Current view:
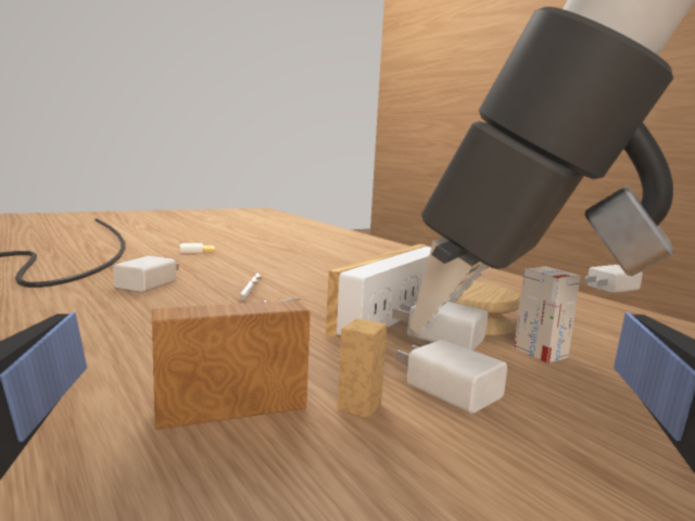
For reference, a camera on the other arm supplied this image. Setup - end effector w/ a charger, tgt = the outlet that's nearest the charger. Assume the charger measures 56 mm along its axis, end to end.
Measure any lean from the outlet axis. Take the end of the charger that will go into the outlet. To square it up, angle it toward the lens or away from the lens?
Away from the lens
